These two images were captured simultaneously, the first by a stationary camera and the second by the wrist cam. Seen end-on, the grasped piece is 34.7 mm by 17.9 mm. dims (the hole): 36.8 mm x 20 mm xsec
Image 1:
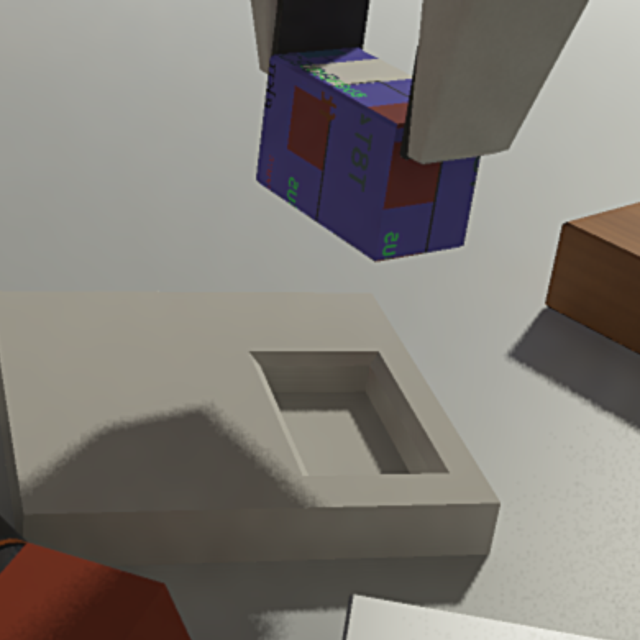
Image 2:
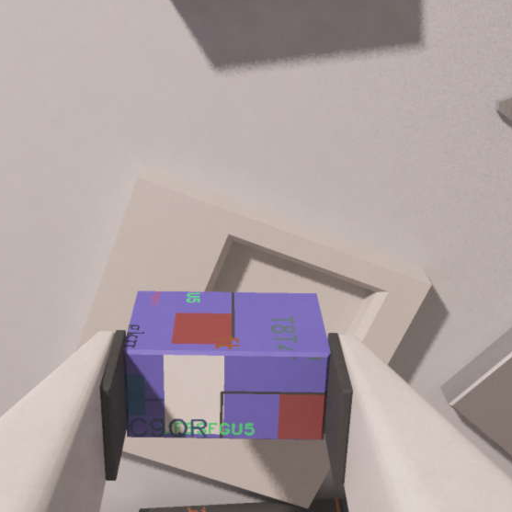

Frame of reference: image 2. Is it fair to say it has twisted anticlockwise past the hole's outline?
Yes
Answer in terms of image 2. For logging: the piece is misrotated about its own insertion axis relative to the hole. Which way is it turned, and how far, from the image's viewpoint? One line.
counterclockwise 20 degrees
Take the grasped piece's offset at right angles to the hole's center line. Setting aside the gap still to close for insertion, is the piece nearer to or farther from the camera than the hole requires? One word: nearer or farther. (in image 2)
nearer
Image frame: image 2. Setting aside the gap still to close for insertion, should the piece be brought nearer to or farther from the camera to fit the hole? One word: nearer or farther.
farther
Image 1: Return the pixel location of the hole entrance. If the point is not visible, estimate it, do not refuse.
(343,409)
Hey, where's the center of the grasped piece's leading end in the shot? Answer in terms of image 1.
(356,214)
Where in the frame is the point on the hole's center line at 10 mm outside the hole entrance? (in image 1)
(352,355)
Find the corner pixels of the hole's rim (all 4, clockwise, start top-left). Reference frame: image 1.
(261,356), (371,356), (434,467), (311,469)
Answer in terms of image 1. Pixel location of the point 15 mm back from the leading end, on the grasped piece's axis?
(369,129)
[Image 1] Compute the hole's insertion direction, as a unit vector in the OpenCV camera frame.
[-0.10, 0.87, 0.48]
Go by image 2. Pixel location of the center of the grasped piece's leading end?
(226,330)
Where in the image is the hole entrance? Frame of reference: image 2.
(289,305)
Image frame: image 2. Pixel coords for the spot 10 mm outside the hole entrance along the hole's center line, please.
(293,326)
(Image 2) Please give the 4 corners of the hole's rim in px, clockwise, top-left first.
(233,243), (378,295), (342,363), (202,315)
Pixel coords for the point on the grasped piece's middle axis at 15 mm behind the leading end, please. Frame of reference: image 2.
(226,372)
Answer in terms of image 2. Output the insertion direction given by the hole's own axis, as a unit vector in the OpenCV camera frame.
[0.01, -0.39, 0.92]
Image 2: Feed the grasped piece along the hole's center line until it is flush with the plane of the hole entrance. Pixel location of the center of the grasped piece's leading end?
(227,271)
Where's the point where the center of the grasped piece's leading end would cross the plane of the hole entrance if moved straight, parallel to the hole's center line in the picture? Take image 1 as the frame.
(334,359)
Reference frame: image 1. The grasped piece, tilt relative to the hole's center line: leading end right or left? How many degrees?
0°
